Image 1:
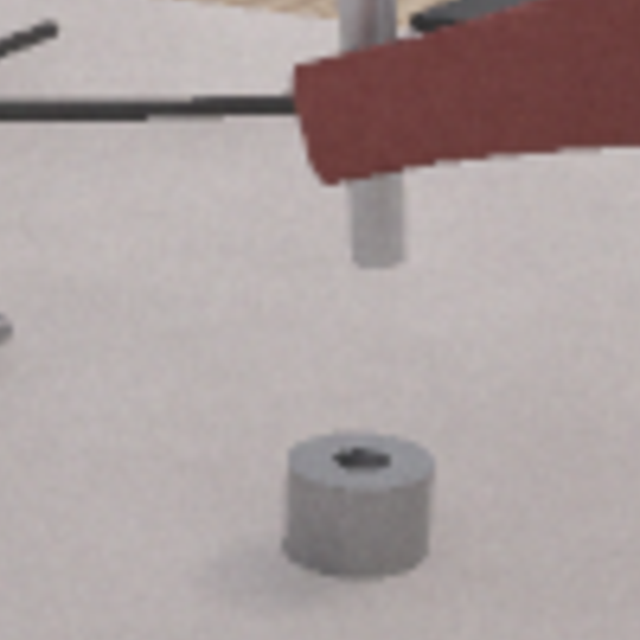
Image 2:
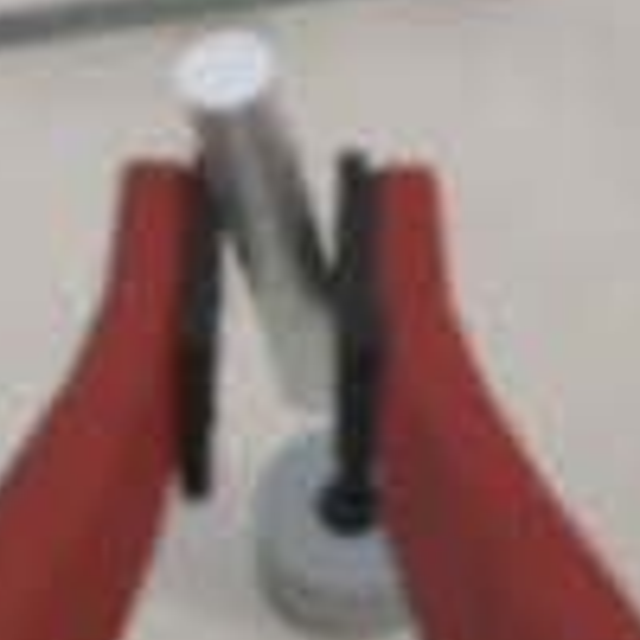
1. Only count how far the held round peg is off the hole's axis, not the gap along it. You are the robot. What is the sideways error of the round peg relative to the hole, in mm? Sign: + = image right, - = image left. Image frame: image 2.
-3.5 mm
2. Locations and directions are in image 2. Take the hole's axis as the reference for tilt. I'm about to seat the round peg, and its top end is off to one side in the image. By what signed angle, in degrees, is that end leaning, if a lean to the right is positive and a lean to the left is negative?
-11°
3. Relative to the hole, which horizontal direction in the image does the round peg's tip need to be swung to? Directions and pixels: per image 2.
Left
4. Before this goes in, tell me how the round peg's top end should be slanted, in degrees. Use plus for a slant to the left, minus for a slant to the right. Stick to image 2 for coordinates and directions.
-11°
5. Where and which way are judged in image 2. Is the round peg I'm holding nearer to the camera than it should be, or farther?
It's nearer than it should be.
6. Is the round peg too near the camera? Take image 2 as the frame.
Yes
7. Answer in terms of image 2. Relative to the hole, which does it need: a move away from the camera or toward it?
away
